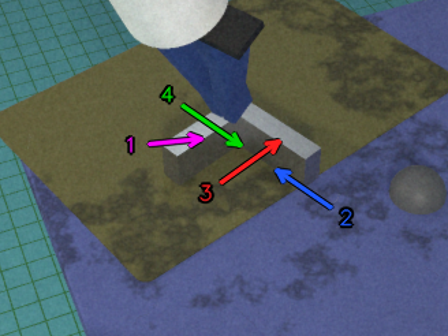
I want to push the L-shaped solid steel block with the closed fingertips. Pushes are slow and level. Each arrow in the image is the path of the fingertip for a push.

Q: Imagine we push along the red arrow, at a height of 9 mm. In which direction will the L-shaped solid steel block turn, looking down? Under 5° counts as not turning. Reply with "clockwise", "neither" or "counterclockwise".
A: counterclockwise
